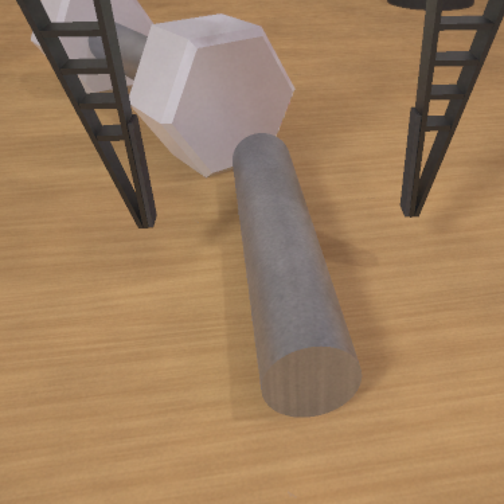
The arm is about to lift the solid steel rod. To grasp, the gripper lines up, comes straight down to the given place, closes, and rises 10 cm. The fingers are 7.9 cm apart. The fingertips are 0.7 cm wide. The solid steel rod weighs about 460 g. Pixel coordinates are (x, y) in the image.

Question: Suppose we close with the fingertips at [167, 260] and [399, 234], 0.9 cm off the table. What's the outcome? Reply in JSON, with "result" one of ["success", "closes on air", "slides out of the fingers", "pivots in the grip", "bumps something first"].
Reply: {"result": "success"}
